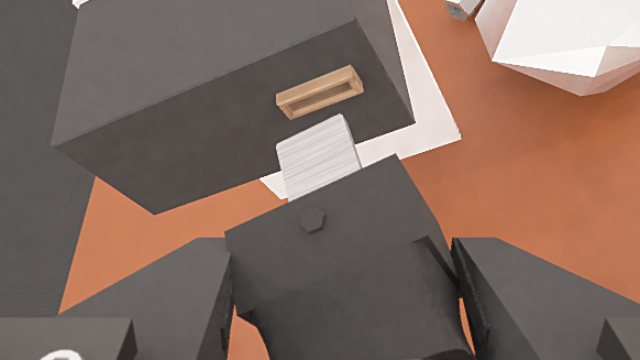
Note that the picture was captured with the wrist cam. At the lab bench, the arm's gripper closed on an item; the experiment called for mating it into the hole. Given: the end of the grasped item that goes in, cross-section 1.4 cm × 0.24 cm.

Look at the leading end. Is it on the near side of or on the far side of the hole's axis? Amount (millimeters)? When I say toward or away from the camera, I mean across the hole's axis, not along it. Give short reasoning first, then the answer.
Leading end at (310, 132), hole at (320, 99)
Gap along the axis ≈ 16.2 mm
Pushed straight in, it lands at (304, 69)
Its miss has a component of 31.1 px to the near side
Scale that way ≈ 3.22 px/mm
Offset = 31.1 / 3.22 = 9.7 mm
Final answer: 9.7 mm to the near side
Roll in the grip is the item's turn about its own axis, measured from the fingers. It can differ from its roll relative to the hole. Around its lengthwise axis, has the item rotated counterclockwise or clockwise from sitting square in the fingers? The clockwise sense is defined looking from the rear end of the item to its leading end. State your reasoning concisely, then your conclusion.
Across its leading end, its midline runs from (279, 147) to (342, 116)
Square in the fingers, that would run from (275, 137) to (344, 126)
So it's rolled about 25° counterclockwise
Final answer: counterclockwise
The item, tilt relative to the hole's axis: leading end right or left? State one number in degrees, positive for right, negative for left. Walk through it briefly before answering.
Leading end at (310, 132)
30 mm back along its center line: (350, 271)
If it were straight, that would be at (326, 279)
The difference has a component of 25.2 px right
At about 6.29 px/mm, that's 25.2 / 6.29 = 4.0 mm
Its rear end leans asin(4.0 / 30) = 8° that way, so its leading end points left
Final answer: -8
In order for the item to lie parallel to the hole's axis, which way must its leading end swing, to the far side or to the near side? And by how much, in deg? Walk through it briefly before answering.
If it were straight, the item would be seen about 52° from end-on
It's seen about 50° from end-on
Its rear end leans 52 - 50 = 2° to the near side, so its leading end points to the far side
Final answer: 2° to the near side
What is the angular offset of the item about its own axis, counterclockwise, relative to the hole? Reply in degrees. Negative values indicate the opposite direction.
-1
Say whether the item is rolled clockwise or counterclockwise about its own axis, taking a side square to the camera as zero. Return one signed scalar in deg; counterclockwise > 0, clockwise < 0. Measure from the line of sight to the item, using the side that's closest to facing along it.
15
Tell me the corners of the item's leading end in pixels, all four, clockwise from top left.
(277, 143), (339, 113), (344, 120), (282, 150)
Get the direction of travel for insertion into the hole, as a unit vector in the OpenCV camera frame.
[-0.08, -0.81, 0.58]
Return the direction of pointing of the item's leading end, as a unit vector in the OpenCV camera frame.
[-0.21, -0.76, 0.61]
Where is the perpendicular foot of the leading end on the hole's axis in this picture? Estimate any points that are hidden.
(327, 159)
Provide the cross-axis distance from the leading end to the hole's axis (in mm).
10.0
